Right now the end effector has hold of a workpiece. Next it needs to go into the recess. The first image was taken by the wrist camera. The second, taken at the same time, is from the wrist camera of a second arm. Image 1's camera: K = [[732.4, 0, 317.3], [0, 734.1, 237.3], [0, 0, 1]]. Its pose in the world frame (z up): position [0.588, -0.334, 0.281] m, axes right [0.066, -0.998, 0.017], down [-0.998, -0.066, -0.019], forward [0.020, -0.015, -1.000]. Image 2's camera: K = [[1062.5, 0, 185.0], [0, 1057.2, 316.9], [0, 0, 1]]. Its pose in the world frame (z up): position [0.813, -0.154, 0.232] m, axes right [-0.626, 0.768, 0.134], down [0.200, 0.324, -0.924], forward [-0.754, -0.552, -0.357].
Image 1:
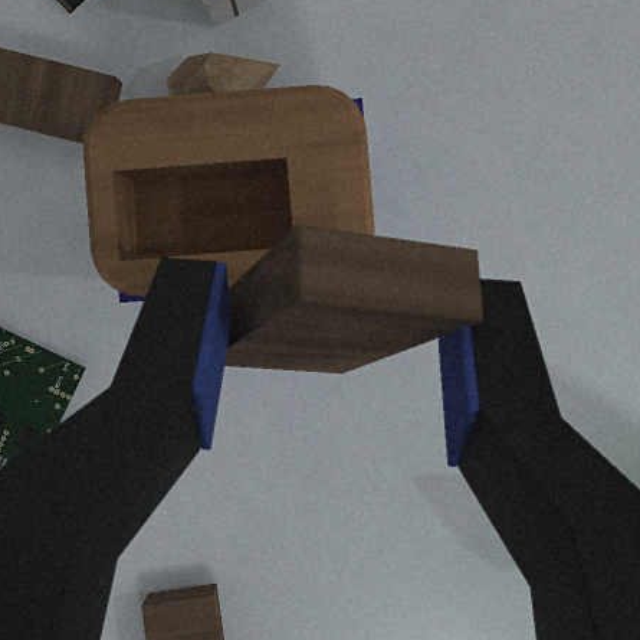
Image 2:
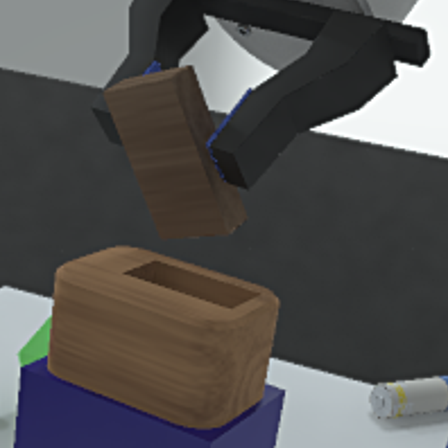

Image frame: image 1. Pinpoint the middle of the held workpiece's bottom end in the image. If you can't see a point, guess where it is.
(275, 342)
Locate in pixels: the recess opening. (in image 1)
(203, 209)
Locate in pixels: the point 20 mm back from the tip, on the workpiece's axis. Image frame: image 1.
(316, 319)
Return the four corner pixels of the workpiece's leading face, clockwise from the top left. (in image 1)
(208, 311), (338, 324), (339, 371), (205, 362)
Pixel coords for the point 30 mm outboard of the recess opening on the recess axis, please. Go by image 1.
(176, 197)
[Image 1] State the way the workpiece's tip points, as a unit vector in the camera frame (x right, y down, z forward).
[-0.38, 0.31, 0.87]
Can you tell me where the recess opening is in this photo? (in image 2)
(191, 283)
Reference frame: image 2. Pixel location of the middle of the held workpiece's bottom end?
(203, 230)
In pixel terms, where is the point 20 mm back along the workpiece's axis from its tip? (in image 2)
(180, 167)
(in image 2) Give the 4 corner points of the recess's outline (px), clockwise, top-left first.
(121, 273), (155, 260), (262, 293), (231, 309)
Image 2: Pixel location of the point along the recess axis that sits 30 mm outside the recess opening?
(207, 175)
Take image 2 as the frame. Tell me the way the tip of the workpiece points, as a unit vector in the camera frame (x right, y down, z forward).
[0.34, 0.86, 0.37]
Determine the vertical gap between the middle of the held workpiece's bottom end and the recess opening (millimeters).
7.0
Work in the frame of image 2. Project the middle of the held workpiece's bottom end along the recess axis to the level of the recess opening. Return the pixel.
(200, 252)
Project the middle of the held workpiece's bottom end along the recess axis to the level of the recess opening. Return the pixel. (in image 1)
(276, 338)
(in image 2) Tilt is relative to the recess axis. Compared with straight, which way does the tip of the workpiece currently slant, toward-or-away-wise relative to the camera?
Away from the camera
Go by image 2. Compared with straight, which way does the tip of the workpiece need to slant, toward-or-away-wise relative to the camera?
Toward the camera
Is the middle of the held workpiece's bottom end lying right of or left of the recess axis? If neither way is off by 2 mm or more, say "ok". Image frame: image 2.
ok
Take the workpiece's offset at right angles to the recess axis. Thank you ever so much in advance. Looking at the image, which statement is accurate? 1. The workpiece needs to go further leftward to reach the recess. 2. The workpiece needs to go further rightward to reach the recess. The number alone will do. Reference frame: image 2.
1
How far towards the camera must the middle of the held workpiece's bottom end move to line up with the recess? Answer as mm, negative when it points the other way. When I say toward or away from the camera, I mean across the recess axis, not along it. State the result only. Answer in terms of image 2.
28.7
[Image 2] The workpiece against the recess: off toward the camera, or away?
away
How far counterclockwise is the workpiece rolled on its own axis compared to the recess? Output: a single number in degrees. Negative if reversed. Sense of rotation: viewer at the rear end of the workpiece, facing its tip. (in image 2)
-8
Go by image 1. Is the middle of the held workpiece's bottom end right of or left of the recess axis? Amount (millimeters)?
14.3 mm right
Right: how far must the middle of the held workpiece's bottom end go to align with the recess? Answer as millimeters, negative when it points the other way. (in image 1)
-14.3
